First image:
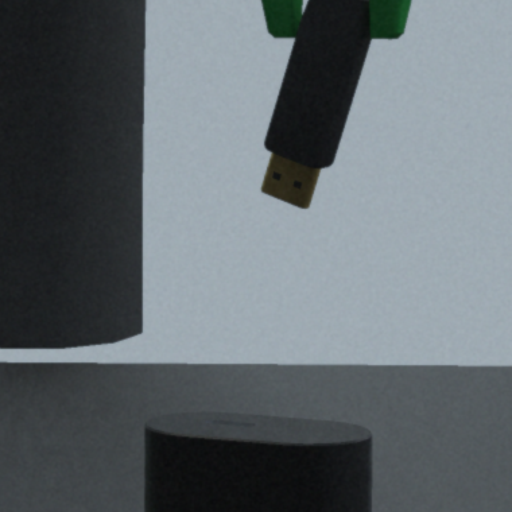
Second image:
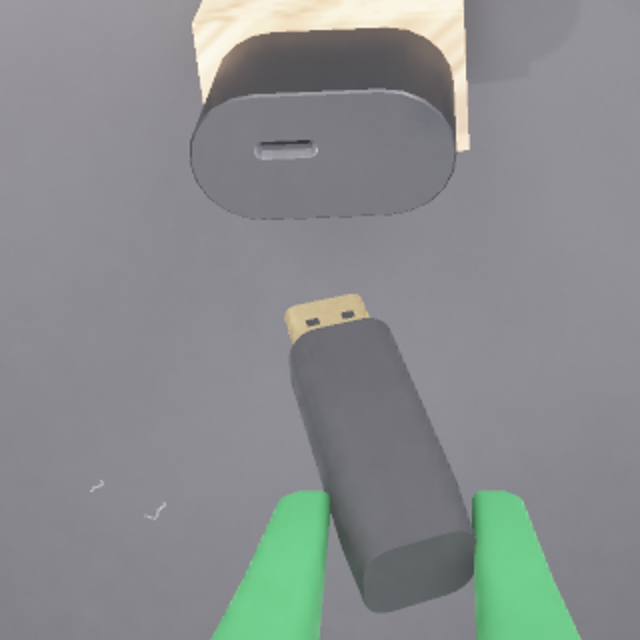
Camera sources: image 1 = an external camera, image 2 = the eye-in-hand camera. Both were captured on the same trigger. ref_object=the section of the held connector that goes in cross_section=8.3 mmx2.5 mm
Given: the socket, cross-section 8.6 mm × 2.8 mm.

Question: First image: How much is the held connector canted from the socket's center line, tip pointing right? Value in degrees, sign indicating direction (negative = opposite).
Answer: -16
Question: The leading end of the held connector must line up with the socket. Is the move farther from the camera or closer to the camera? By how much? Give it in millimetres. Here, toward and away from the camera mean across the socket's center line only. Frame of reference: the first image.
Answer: farther, 1.7 mm
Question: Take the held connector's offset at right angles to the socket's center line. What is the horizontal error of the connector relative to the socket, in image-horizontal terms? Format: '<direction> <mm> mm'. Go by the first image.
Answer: right 8.1 mm
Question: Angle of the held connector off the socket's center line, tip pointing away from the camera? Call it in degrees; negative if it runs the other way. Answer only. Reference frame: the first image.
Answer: +9
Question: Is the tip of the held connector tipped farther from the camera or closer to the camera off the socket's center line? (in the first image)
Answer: farther
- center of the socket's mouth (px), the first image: x=230, y=423
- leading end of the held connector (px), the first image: x=284, y=199
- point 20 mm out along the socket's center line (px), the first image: x=230, y=294
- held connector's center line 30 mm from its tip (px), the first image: x=341, y=12
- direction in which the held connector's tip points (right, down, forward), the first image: [-0.26, 0.93, 0.26]
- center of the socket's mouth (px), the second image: x=285, y=149
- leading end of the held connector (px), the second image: x=323, y=307
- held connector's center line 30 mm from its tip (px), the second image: x=408, y=539
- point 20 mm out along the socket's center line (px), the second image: x=265, y=238
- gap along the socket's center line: 34.7 mm
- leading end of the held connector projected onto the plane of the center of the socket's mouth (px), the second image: x=345, y=138
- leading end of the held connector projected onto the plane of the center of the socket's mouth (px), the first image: x=283, y=425
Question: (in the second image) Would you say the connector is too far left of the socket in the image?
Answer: No
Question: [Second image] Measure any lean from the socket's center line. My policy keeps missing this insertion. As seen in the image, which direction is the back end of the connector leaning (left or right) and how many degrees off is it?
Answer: Right, 18 degrees
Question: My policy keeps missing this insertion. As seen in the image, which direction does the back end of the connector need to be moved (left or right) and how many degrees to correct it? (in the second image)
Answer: Left, 18 degrees
